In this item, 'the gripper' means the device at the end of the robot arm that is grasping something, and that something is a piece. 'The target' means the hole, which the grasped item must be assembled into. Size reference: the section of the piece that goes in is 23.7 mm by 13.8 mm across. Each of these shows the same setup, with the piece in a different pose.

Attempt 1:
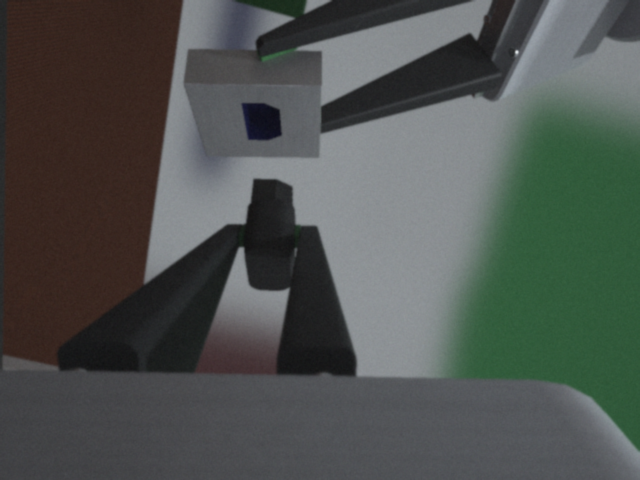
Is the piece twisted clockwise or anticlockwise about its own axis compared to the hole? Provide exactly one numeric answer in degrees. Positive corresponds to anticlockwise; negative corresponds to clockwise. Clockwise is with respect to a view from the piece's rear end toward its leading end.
0

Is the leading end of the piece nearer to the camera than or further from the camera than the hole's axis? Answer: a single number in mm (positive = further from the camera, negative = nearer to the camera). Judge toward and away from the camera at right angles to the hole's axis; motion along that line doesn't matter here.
+3.5

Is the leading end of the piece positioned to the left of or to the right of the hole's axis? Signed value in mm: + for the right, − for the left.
+5.9

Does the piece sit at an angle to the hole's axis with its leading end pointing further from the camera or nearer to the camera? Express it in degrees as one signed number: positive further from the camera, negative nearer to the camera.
+13
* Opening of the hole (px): (262, 122)
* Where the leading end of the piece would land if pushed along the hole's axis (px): (277, 129)
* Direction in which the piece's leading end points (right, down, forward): [0.01, -0.79, 0.61]
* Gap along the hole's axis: 32.0 mm

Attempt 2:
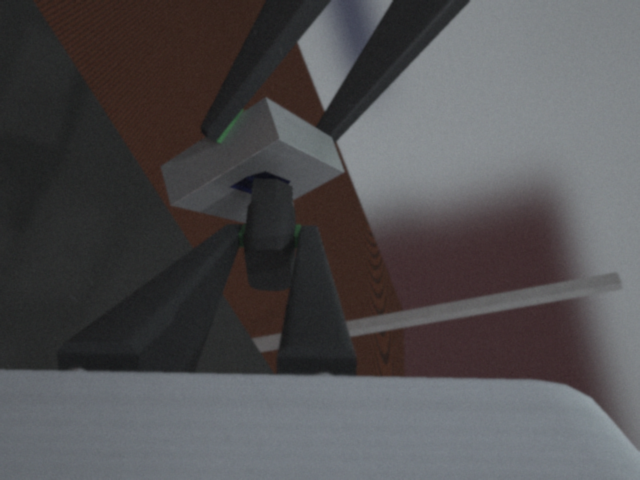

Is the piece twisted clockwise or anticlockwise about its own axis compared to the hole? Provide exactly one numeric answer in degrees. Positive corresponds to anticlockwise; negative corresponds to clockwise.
-34

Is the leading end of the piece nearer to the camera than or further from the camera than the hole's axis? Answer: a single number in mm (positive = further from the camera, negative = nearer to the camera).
+3.1

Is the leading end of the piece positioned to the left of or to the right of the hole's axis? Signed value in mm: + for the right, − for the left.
+2.0

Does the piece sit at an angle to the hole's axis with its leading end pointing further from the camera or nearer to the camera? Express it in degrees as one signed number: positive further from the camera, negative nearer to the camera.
+21
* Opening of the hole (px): (263, 185)
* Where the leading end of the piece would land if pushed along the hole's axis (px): (270, 186)
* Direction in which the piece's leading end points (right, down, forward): [0.01, -0.79, 0.61]
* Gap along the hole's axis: 6.0 mm

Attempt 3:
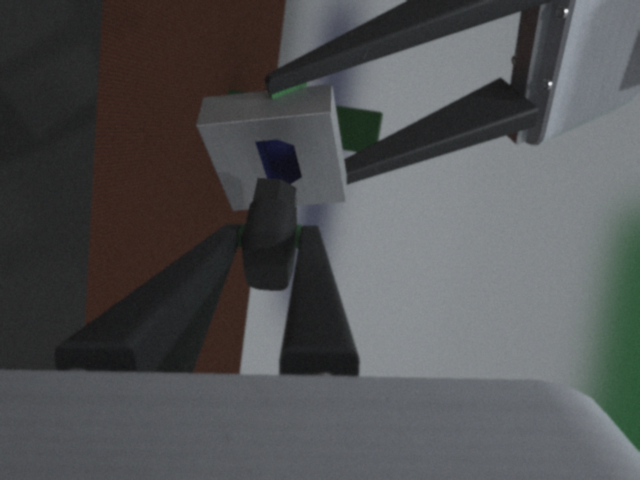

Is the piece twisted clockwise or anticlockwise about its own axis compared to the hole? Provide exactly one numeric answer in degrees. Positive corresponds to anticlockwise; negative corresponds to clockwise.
-10

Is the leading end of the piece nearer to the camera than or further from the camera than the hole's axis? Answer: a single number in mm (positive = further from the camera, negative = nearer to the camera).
+4.5

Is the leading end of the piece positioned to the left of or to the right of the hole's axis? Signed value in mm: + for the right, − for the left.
+0.9

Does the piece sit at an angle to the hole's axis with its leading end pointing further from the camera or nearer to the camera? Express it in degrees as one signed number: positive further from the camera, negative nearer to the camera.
0
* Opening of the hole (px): (280, 163)
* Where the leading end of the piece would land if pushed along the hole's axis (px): (281, 171)
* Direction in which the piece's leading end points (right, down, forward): [0.09, -0.78, 0.62]
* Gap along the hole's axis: 15.3 mm

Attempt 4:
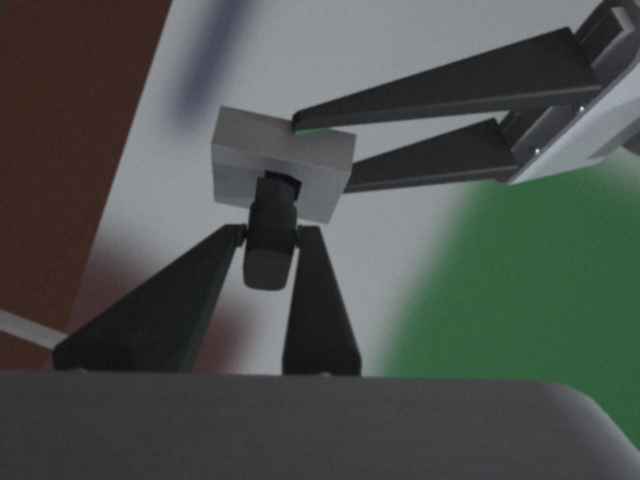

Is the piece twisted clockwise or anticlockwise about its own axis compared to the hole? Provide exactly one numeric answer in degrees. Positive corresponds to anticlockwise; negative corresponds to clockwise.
0

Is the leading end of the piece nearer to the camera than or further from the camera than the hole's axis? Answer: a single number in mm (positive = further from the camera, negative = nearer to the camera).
-1.2

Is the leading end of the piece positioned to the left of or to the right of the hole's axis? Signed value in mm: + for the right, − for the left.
-2.1

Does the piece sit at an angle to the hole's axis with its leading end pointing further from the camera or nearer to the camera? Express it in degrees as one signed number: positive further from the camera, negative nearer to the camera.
+16
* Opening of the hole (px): (281, 188)
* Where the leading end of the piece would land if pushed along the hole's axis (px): (276, 186)
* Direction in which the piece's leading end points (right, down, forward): [0.01, -0.79, 0.61]
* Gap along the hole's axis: 6.2 mm
